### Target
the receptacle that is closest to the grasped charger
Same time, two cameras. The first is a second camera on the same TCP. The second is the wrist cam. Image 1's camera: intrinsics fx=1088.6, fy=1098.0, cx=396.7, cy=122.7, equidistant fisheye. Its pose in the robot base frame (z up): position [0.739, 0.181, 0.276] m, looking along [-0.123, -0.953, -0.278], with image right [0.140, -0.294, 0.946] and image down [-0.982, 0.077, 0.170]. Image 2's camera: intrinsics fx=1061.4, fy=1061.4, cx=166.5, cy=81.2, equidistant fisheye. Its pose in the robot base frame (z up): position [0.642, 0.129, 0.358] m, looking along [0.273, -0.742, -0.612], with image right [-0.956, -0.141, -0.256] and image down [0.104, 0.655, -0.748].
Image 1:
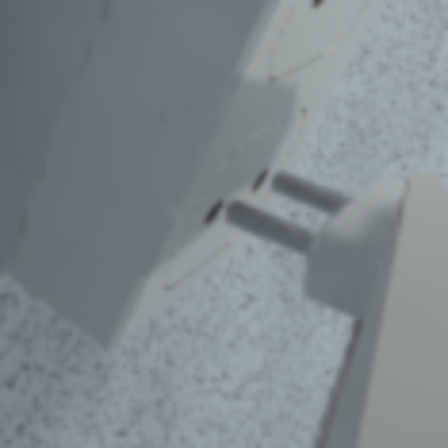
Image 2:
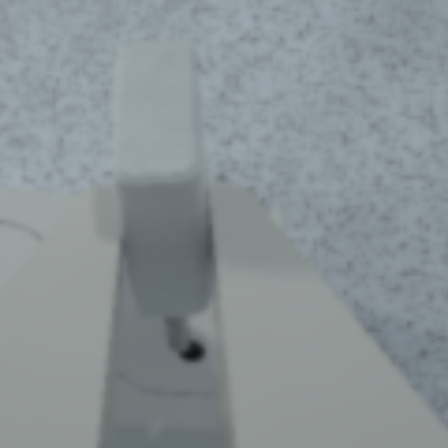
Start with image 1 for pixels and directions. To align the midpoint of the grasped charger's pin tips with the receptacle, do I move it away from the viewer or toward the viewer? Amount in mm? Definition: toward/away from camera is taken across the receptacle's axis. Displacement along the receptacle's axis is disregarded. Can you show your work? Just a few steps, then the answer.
Image 1: tip at [253, 194], receptacle at [237, 196]
Image 2: tip at [179, 305], receptacle at [188, 312]
Let g be the gap along the axis, d the offset away from image 1's camera, and s the offset downward in image 1
s ≈ -1.8 mm
In image 1 it looks 2.1 mm out along the axis: 0.97 g + 0.23 d = 2.1
In image 2 it looks 0.8 mm out along the axis: 0.64 g + 0.74 d - 0.21 s = 0.8
Solving: g = 2.6 mm, d = -1.6 mm
So: 1.6 mm away
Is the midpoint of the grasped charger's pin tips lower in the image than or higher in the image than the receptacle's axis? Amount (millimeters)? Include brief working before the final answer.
Tip at [253, 194], receptacle at [237, 196]
Gap along the axis ≈ 2.5 mm
Pushed straight in, it lands at [241, 186]
Its miss has a component of 10.0 px toward the top of the picture
Scale that way ≈ 5.63 px/mm
Offset = 10.0 / 5.63 = 1.8 mm
So: 1.8 mm higher
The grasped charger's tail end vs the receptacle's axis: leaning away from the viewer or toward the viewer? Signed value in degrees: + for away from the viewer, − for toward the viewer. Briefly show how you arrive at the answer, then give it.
If it were straight, the grasped charger would be seen about 78° from end-on
It's seen about 72° from end-on
Its tail end leans 78 - 72 = 6° toward the viewer, so its tip points away from the viewer
So: -6
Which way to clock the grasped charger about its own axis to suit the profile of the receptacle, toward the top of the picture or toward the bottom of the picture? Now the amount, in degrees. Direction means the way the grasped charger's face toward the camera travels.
1 degree down
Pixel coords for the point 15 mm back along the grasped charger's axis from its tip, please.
[329, 225]
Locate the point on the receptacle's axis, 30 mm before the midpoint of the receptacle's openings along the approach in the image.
[377, 290]
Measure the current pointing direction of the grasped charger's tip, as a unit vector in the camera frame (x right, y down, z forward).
[-0.92, -0.34, 0.22]
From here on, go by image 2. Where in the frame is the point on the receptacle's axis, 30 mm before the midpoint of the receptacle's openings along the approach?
[216, 206]
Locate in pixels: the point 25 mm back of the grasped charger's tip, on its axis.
[168, 216]
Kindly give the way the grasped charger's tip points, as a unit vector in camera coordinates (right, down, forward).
[0.08, 0.78, 0.62]
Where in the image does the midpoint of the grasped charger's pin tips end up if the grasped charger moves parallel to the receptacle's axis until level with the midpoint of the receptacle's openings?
[177, 313]
